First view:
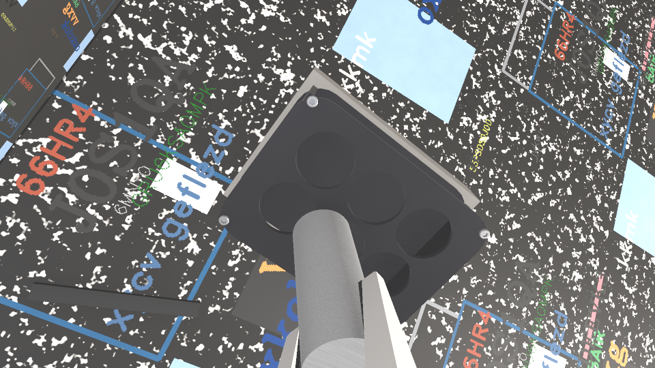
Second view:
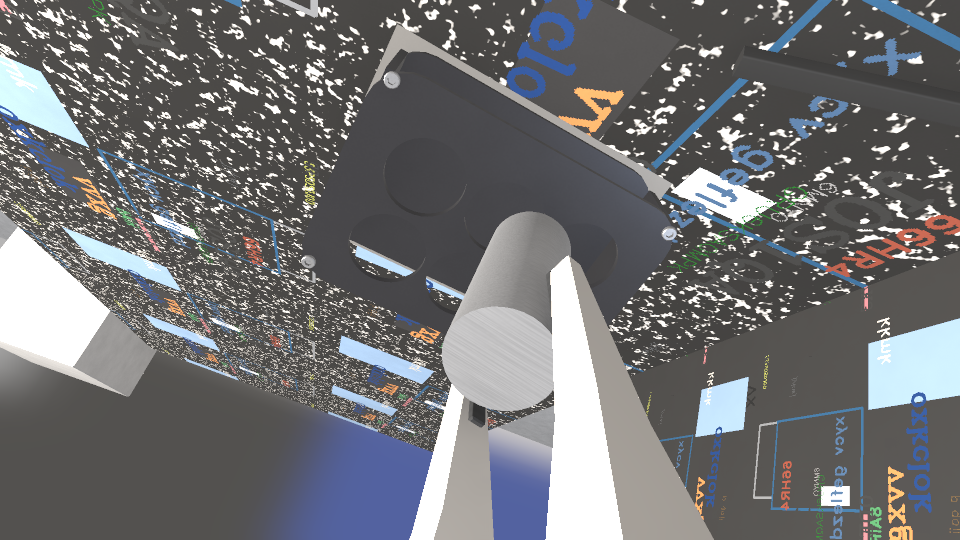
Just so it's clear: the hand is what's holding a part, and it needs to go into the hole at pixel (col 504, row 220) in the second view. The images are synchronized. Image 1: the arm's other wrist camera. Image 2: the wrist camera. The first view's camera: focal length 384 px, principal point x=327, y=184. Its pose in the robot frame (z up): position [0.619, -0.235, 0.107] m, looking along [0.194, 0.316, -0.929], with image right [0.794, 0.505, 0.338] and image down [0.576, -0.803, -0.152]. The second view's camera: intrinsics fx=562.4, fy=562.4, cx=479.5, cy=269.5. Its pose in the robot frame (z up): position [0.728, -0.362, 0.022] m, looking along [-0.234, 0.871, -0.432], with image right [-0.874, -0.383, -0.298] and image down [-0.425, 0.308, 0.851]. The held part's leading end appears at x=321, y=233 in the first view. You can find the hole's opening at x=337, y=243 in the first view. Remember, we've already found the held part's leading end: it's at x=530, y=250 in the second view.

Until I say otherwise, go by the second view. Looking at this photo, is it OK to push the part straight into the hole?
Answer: Not yet. Tilt the part's tail end 8 degrees right and 9 degrees away from the camera, pivoting on its tip. Shift the part 8.2 mm left and 9.3 mm towards the camera. Then slide it straight in.
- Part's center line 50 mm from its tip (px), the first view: x=334, y=310
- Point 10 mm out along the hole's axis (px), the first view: x=337, y=253
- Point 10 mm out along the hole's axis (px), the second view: x=505, y=232
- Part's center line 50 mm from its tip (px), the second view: x=513, y=313
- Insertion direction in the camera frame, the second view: [0.02, -0.51, 0.86]
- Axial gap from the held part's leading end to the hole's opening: 7.4 mm
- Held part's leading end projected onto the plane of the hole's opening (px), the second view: x=529, y=240
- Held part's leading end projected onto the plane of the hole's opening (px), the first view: x=322, y=226

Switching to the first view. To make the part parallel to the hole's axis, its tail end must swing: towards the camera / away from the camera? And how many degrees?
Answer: Towards, 9 degrees
